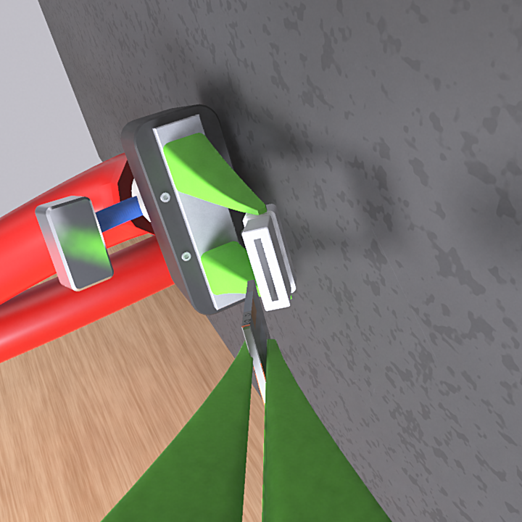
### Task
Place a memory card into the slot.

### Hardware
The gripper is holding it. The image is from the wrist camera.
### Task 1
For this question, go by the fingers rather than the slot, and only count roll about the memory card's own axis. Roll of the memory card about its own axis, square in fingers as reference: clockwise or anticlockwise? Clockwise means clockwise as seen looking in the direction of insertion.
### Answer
Anticlockwise

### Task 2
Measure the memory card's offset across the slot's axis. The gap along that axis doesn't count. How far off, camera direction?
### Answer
2.3 mm too far from the camera.

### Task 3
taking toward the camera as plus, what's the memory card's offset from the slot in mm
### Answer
-2.3 mm

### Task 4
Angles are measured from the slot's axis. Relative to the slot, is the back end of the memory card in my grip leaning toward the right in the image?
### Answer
Yes

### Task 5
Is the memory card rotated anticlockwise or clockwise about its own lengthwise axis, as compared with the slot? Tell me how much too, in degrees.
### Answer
1 degree clockwise

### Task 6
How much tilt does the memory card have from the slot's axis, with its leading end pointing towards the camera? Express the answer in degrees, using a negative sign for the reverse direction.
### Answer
-6

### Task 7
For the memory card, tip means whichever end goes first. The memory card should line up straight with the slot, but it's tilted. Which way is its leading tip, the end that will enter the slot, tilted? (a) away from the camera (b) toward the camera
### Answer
a

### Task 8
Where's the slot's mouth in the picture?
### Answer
(266, 270)

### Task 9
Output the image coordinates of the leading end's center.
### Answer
(260, 316)

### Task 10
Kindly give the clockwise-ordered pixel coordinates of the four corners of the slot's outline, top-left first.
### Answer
(253, 239), (260, 237), (279, 300), (271, 301)

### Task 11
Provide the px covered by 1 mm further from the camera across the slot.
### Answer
2.6

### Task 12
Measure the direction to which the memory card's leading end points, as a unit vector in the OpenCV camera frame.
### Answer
[0.02, -0.31, 0.95]

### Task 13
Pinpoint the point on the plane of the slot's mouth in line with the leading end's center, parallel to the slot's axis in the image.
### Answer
(269, 277)
